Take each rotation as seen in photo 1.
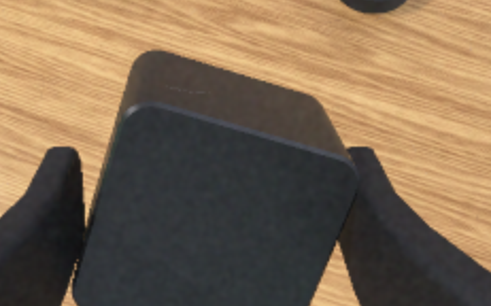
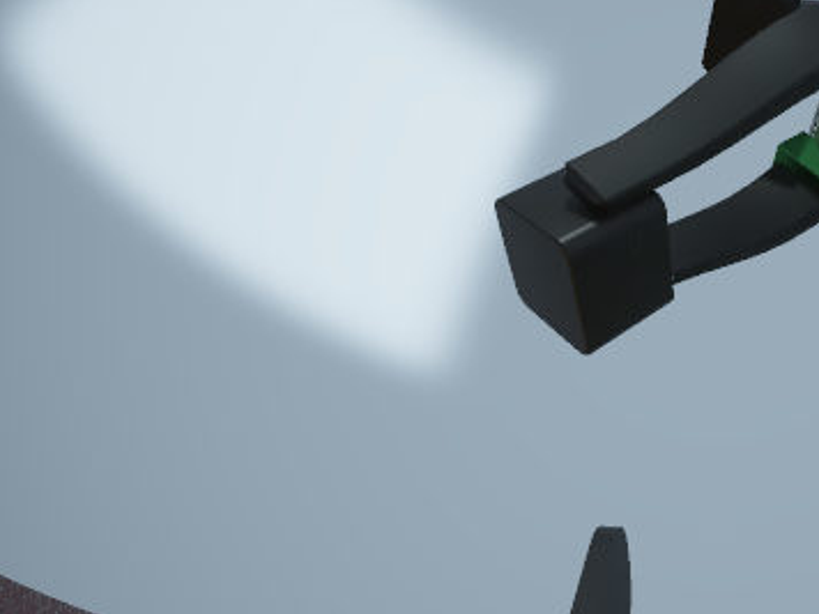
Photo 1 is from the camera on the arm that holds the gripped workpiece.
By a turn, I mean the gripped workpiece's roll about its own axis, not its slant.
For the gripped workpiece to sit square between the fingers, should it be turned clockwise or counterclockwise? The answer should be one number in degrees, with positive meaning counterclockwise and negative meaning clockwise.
18

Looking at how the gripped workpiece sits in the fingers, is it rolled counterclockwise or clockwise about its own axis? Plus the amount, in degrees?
18° clockwise
